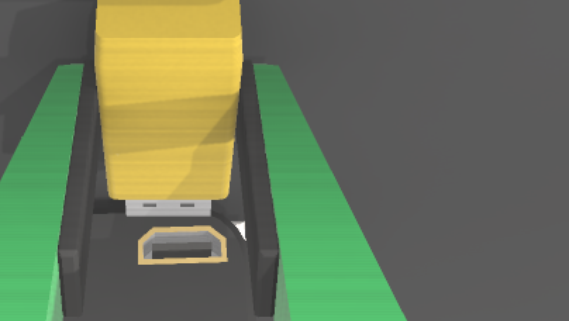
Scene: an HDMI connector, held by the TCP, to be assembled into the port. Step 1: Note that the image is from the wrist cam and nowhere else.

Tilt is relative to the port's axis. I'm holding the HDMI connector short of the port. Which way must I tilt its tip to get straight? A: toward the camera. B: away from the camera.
B

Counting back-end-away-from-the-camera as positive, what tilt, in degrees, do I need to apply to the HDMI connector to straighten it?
-7 degrees

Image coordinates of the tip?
(168, 204)

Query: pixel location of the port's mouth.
(182, 244)

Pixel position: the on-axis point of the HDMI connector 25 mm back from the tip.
(168, 125)

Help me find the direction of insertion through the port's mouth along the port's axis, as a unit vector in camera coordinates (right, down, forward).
[-0.01, 0.54, 0.84]

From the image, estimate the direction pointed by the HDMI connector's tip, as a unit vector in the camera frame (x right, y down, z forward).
[0.00, 0.64, 0.77]

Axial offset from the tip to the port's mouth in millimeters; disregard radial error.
19 mm

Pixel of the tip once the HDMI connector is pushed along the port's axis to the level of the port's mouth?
(167, 241)
